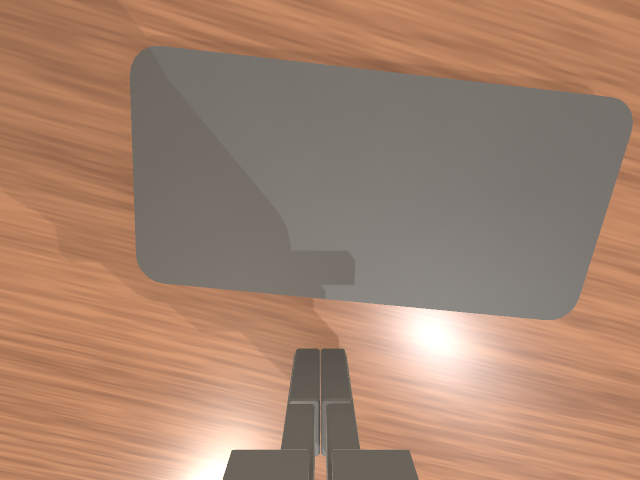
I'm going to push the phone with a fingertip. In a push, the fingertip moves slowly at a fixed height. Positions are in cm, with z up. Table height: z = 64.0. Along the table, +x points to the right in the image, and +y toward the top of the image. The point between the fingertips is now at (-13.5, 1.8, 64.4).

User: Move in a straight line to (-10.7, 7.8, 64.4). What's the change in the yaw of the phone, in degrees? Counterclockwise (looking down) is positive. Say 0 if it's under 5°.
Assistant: 13

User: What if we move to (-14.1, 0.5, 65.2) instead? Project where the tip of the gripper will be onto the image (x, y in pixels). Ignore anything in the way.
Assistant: (306, 415)

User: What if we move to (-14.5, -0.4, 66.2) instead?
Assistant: (293, 458)
